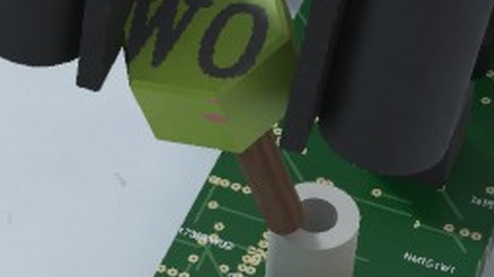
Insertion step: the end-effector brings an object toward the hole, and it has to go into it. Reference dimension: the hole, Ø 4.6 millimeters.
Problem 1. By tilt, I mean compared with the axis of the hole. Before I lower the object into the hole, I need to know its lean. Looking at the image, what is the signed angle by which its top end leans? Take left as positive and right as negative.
16.0°
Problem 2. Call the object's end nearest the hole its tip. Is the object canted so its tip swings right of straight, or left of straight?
Right
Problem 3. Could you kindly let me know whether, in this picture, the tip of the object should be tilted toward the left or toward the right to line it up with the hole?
The tip should be tilted toward the left.
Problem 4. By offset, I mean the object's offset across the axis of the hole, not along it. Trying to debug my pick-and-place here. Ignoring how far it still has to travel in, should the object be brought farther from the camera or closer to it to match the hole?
Farther
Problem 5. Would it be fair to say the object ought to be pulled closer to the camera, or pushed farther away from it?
pushed
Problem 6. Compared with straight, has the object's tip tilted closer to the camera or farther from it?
Farther from the camera.
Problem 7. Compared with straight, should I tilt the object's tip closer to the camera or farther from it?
Closer to the camera.
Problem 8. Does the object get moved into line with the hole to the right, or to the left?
right
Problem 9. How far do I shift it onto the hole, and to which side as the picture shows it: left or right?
2.9 mm to the right
